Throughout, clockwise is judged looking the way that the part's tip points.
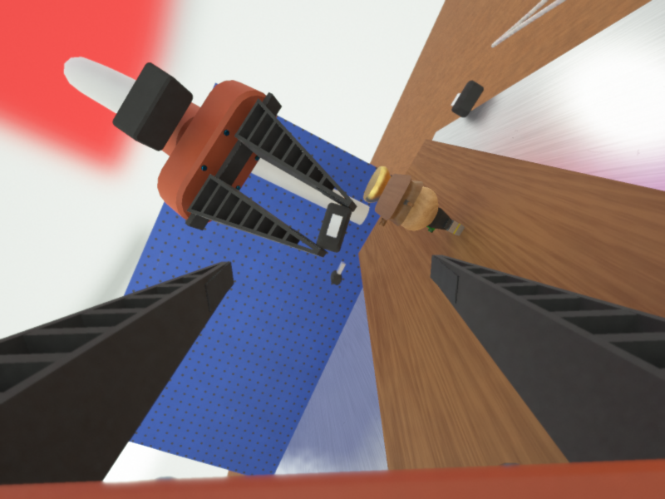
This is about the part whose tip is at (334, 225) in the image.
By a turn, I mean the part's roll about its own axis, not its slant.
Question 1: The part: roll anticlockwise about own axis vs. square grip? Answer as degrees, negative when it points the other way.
-16.1

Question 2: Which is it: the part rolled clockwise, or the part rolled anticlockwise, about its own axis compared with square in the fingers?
Clockwise
